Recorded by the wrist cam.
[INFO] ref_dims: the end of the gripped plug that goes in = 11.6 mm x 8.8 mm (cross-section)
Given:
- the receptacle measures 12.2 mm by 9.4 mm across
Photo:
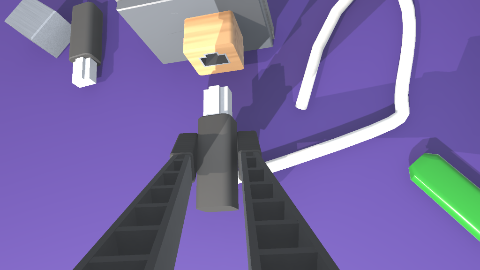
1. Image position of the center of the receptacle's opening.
(214, 60)
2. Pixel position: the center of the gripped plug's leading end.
(217, 90)
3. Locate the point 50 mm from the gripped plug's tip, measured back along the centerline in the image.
(217, 197)
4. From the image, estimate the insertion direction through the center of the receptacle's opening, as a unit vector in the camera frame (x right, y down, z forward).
[-0.01, -0.94, 0.35]
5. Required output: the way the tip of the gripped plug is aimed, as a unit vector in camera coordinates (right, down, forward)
[-0.02, -0.94, 0.35]
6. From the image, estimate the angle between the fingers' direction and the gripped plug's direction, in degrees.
51°
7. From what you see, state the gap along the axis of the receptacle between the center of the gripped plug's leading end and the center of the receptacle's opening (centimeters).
1.7 cm
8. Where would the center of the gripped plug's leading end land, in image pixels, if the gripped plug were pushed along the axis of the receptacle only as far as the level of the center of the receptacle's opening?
(218, 60)
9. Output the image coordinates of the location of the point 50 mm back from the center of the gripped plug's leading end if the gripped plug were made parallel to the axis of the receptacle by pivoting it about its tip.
(217, 197)
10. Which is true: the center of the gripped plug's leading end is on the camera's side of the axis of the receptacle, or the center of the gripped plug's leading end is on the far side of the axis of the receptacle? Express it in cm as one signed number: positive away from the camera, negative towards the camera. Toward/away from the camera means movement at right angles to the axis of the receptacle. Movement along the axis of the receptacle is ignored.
-0.1
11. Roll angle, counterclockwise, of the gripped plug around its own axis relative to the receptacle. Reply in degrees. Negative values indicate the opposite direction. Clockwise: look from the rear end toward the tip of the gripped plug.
2
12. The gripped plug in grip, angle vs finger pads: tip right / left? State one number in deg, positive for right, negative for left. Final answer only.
1
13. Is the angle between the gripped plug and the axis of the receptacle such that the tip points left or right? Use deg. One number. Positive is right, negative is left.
0
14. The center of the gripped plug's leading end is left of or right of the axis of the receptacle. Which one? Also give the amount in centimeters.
right, 0.2 cm
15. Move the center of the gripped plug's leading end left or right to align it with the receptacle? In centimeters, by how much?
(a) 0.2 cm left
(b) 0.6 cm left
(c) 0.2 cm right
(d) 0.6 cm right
a
